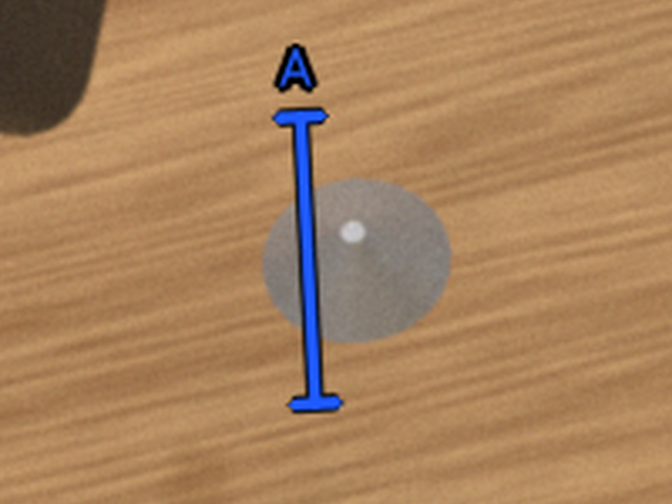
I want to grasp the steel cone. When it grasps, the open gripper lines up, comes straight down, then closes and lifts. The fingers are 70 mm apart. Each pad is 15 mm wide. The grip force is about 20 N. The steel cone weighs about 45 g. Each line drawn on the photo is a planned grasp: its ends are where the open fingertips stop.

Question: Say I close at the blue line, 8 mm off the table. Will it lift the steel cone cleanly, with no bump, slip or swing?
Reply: No
